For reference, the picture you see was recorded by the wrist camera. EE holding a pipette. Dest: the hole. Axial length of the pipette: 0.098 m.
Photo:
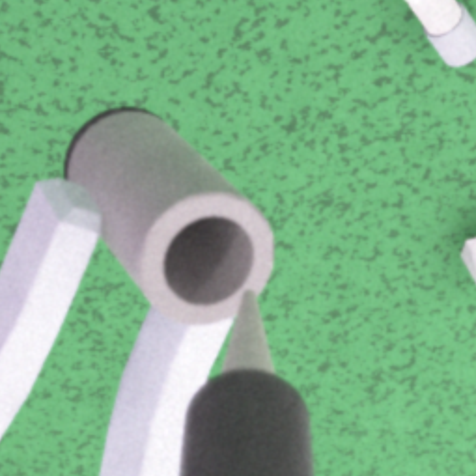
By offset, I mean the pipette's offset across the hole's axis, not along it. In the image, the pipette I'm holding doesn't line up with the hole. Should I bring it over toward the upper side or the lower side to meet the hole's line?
upper
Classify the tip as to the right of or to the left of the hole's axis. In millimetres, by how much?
right, 4 mm
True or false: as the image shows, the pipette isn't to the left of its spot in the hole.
True
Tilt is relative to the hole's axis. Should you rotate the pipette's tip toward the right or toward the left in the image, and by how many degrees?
Toward the left, 21°
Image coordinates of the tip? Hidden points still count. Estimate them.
(249, 294)
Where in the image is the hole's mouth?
(208, 261)
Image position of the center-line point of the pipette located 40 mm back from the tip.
(246, 435)
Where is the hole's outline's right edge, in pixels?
(253, 254)
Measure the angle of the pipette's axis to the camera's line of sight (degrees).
22 deg
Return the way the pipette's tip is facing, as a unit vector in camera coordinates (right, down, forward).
[0.00, -0.42, 0.91]
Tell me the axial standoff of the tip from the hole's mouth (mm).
4 mm
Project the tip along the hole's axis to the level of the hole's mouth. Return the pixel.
(237, 282)
